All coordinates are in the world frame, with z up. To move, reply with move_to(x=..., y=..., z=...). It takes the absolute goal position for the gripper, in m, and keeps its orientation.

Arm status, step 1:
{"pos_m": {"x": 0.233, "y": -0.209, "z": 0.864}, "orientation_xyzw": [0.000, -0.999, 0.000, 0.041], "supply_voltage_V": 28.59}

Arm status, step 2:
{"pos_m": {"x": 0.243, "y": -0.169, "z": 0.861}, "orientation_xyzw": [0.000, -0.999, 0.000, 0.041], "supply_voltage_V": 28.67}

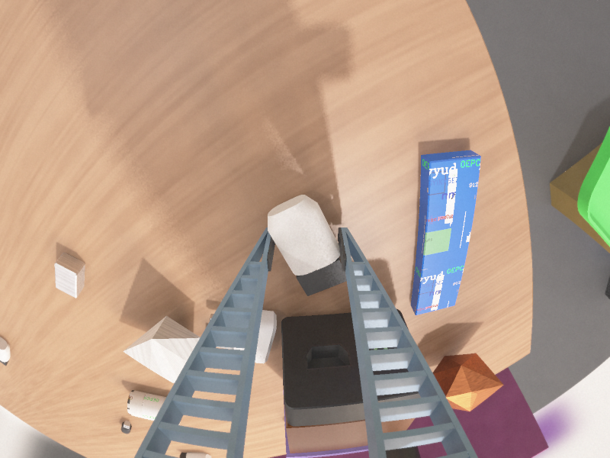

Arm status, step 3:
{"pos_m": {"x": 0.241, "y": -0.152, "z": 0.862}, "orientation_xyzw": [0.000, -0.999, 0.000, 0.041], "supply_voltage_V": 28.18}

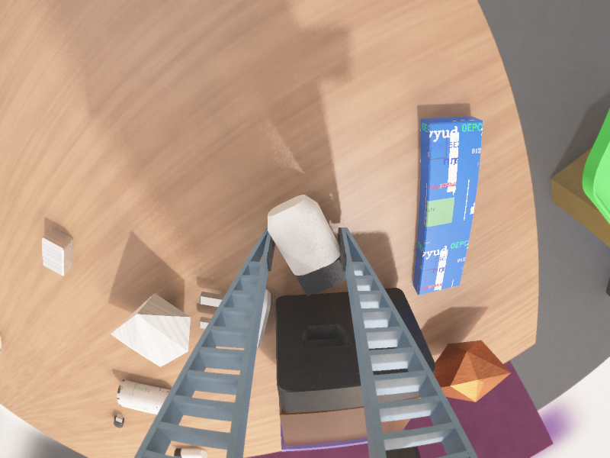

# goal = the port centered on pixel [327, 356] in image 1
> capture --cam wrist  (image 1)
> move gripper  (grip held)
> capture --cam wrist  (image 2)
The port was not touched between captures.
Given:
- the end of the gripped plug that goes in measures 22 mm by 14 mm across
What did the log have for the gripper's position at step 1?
{"x": 0.233, "y": -0.209, "z": 0.864}
